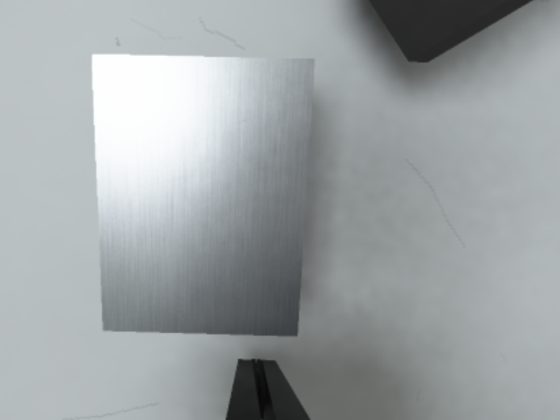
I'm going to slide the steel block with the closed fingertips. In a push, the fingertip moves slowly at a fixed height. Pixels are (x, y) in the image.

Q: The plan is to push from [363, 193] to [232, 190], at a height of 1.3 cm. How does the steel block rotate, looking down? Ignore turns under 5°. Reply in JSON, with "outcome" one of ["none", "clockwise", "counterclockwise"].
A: {"outcome": "none"}
